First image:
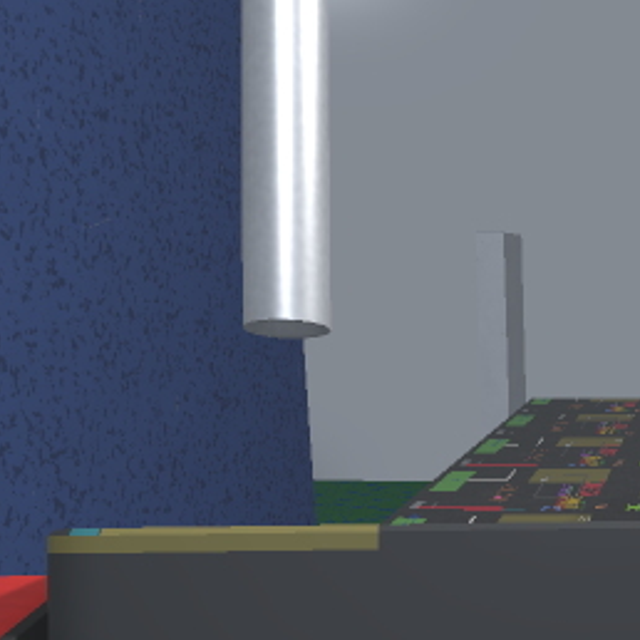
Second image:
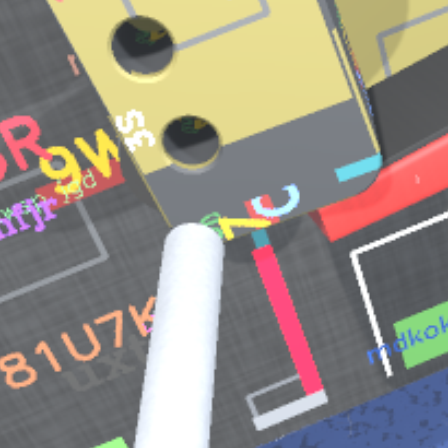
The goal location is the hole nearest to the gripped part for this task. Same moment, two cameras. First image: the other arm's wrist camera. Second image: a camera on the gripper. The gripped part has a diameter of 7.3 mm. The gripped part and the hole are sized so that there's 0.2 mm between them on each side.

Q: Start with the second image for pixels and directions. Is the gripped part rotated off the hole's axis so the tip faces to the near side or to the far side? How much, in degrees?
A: 2° to the near side

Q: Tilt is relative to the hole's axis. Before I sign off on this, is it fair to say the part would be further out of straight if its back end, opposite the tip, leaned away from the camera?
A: Yes

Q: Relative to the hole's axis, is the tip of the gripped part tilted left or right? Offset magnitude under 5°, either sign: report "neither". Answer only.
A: neither

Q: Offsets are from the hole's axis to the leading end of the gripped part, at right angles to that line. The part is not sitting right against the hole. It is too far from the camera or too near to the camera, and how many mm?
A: Too far from the camera, by 4.5 mm.
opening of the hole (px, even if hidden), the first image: [339, 528]
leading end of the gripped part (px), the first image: [287, 329]
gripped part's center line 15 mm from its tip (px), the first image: [286, 159]
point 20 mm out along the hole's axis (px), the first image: [335, 294]
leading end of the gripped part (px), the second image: [194, 248]
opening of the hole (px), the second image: [190, 145]
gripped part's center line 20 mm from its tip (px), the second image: [182, 354]
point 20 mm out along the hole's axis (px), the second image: [187, 228]
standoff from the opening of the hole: 17.3 mm
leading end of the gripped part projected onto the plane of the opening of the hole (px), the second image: [196, 176]
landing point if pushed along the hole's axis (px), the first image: [289, 529]
